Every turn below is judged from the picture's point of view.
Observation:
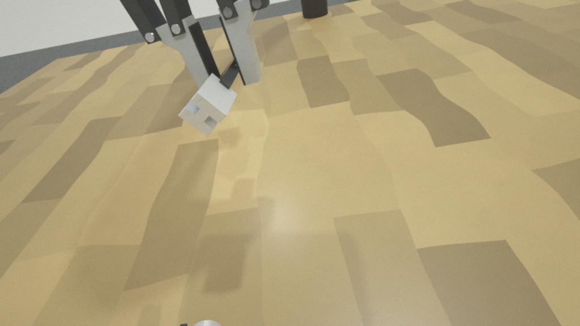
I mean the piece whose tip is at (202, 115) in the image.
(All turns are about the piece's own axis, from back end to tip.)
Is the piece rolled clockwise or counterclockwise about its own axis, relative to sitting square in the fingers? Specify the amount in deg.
31.0° counterclockwise
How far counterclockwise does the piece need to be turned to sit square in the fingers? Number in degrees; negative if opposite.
-31.0
